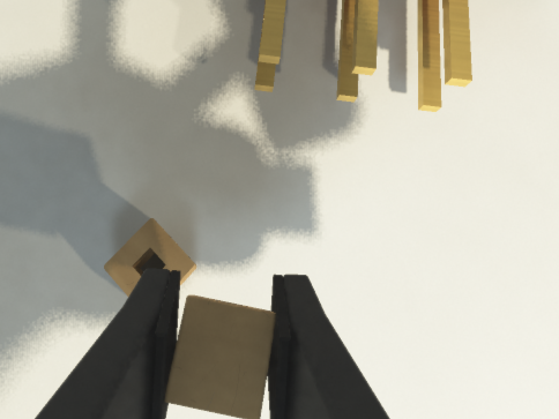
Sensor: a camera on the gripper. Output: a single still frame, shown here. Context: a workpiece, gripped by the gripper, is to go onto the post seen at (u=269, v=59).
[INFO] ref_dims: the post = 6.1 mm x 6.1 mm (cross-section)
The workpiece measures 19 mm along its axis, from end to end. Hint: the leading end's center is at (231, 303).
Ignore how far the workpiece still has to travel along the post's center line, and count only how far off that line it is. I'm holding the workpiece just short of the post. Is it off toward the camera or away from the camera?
It's off toward the camera.
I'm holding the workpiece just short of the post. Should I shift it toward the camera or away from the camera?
I should shift it away from the camera.
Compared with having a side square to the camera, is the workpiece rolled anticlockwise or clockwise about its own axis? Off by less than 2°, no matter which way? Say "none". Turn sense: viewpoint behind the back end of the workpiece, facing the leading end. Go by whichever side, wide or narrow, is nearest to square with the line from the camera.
none
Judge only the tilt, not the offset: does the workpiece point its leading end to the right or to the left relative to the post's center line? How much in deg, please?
4° right
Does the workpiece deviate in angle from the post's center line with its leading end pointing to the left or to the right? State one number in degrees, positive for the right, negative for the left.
+4
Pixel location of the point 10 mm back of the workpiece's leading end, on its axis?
(221, 354)
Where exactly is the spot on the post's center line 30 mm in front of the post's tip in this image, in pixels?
(257, 163)
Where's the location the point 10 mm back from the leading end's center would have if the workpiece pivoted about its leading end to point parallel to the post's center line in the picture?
(225, 355)
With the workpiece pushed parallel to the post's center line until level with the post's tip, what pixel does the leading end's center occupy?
(262, 42)
